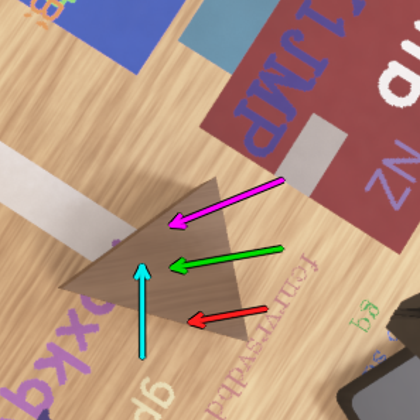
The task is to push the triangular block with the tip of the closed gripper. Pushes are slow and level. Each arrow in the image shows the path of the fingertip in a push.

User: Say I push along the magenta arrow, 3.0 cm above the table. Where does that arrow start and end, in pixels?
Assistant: From (282, 180) to (171, 225)

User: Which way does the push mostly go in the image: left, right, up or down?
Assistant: left

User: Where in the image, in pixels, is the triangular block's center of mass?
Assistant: (166, 269)

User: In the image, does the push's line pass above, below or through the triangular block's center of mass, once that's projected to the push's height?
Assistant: Above it

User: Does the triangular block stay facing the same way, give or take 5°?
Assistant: No.
